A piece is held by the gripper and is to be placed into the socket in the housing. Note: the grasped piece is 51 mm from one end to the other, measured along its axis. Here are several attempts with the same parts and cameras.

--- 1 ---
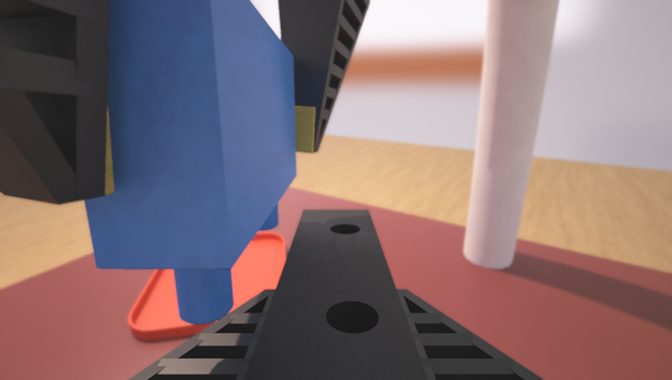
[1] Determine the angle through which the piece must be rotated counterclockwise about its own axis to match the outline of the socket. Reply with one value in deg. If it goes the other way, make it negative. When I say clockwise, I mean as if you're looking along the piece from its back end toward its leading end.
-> 0.5
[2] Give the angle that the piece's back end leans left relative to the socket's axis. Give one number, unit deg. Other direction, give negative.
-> 0.0
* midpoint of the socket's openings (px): x=347, y=260
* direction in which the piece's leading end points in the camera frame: [0.00, 0.97, 0.23]

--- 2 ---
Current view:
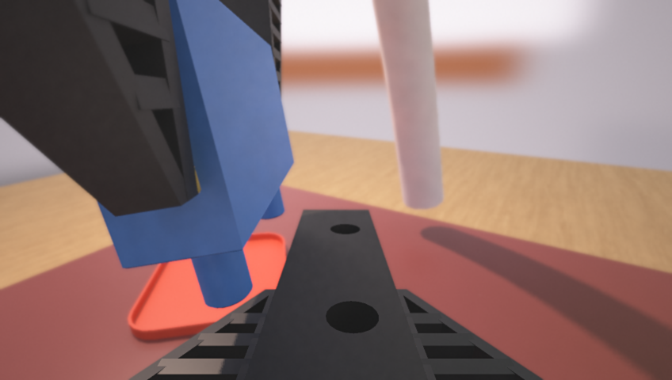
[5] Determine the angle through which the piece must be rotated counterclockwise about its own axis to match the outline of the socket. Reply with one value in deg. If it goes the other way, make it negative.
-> -0.6
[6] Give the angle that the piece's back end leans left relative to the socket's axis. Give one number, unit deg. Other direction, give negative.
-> 9.7
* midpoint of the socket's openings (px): x=347, y=260
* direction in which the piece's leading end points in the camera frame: [0.16, 0.95, 0.27]

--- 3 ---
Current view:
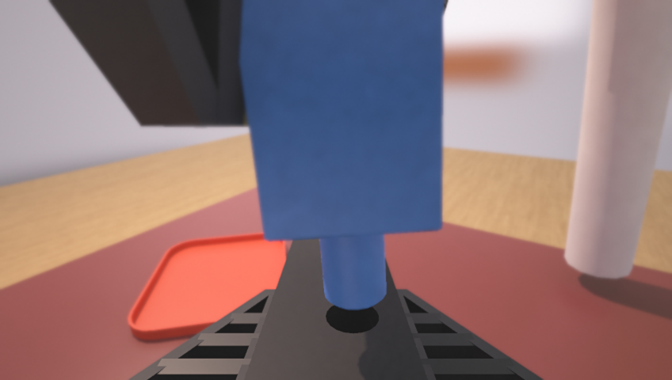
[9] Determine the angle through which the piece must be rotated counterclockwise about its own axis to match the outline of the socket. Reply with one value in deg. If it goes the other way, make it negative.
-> 0.7
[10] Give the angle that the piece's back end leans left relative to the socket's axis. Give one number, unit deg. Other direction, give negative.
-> 4.2
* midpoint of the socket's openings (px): x=347, y=260
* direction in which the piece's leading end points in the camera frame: [0.07, 0.97, 0.24]

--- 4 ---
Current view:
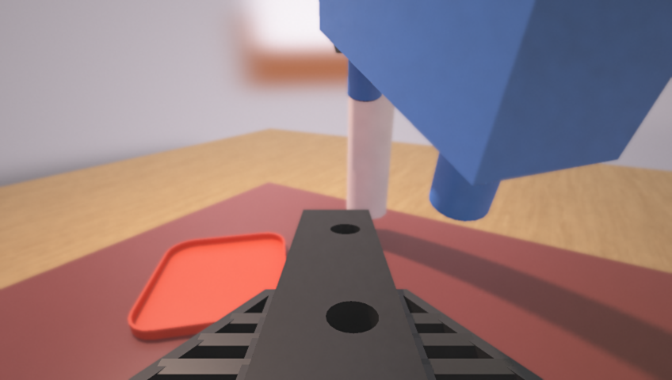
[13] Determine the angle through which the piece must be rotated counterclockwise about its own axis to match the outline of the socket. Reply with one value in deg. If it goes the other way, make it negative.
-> -15.2
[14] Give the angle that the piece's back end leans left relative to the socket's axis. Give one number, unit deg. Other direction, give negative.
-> -3.0
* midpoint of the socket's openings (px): x=347, y=260
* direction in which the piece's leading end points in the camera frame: [0.00, 0.78, 0.62]

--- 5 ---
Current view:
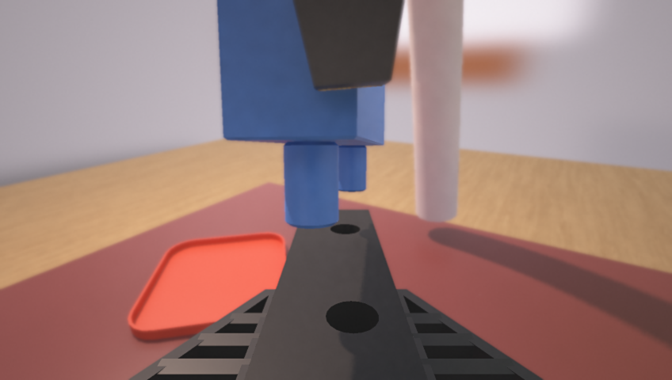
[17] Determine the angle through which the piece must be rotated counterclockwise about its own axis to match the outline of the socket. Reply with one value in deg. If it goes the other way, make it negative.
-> 11.3
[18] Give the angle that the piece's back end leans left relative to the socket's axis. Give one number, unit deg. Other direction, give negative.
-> 0.4
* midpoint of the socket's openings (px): x=347, y=260
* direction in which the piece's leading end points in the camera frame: [0.00, 0.99, 0.12]
